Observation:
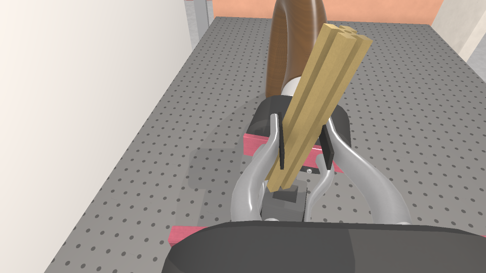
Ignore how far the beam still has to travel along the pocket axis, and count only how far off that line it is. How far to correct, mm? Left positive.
-7.9 mm
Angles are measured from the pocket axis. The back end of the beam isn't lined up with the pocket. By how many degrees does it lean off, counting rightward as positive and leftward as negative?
+14°
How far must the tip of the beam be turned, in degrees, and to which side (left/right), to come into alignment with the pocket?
14 degrees, right
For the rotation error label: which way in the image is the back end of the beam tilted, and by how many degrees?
Right, 14°
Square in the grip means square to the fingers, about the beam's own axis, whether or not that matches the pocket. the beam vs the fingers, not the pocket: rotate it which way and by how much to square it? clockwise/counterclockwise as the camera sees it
clockwise, 28°
